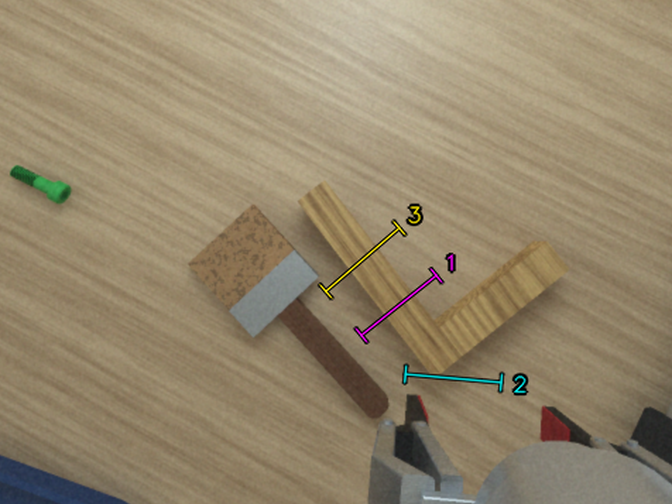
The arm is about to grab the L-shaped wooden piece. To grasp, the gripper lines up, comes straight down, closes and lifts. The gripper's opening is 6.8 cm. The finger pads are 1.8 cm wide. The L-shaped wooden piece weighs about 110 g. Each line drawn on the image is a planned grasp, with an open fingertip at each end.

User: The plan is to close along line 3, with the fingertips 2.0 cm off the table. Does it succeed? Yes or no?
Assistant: Yes
